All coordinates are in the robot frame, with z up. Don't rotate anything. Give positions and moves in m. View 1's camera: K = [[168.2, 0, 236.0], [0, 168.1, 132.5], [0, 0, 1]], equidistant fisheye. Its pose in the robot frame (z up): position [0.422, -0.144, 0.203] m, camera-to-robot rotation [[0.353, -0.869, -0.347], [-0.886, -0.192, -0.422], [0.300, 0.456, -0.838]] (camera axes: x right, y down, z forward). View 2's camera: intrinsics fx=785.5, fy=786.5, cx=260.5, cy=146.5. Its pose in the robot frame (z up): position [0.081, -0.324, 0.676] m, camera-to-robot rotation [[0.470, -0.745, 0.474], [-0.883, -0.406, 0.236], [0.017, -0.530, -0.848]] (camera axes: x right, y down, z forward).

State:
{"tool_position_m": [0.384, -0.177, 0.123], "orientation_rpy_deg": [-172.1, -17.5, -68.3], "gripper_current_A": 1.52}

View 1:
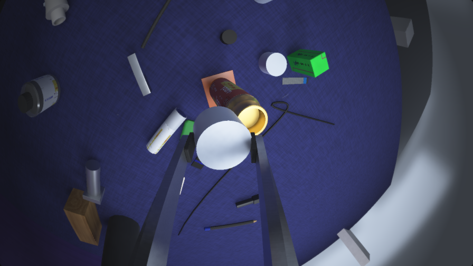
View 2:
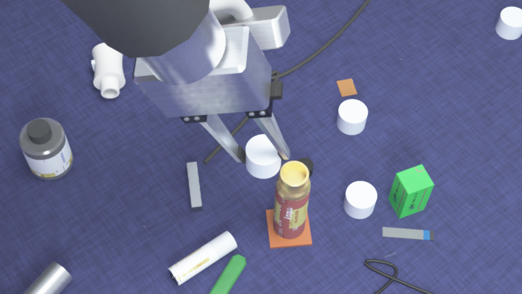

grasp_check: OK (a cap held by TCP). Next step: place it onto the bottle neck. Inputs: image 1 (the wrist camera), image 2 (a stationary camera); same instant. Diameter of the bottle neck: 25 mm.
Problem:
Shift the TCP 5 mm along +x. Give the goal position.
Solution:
[0.389, -0.177, 0.123]

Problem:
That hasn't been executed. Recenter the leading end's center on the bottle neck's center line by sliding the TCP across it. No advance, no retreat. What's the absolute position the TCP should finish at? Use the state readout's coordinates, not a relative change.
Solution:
[0.392, -0.203, 0.123]

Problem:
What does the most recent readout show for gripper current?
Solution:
1.52 A
